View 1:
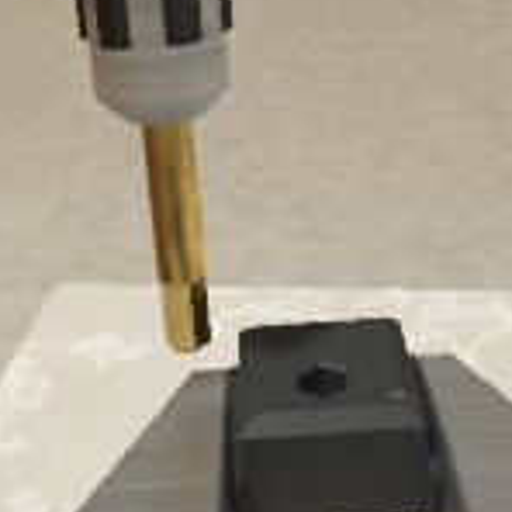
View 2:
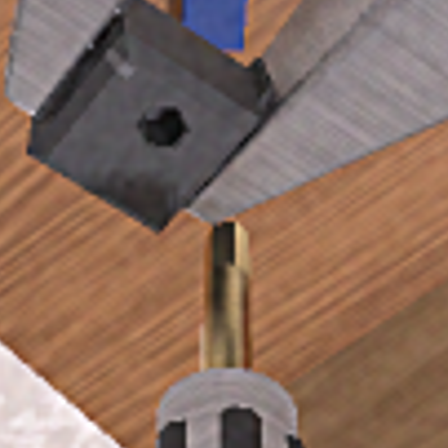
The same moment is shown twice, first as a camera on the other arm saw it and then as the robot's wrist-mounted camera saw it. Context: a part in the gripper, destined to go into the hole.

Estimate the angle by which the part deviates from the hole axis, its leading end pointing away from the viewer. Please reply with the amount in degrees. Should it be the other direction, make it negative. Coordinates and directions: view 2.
-4

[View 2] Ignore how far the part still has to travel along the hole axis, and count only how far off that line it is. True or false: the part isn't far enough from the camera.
False

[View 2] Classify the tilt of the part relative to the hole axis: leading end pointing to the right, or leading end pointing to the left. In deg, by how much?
3 degrees right

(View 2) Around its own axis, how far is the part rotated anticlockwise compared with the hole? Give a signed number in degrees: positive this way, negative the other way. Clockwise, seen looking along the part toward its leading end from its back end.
20

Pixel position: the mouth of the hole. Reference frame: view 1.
[322, 378]

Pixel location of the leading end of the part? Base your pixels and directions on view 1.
[188, 343]

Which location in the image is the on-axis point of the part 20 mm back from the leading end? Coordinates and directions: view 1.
[174, 202]

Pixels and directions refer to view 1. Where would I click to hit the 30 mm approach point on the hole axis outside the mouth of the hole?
[310, 161]

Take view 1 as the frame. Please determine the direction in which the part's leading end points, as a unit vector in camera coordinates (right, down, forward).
[0.07, 0.94, 0.32]

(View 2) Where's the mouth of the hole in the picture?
[162, 128]

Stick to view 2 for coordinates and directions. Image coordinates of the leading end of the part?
[227, 236]

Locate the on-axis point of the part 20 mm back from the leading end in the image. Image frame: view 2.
[227, 333]

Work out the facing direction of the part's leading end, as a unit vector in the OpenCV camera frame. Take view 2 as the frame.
[0.05, -0.59, 0.81]

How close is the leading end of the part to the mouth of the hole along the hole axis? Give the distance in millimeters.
1.4 mm

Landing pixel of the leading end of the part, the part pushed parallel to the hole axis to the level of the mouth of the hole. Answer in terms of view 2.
[226, 230]

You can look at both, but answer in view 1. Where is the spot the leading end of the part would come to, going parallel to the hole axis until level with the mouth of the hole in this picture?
[190, 352]

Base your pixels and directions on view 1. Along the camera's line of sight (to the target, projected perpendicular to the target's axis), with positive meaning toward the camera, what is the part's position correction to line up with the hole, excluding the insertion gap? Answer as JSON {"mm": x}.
{"mm": 8.4}

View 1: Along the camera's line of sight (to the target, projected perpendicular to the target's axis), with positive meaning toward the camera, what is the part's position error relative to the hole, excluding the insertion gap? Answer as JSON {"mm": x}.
{"mm": -8.4}
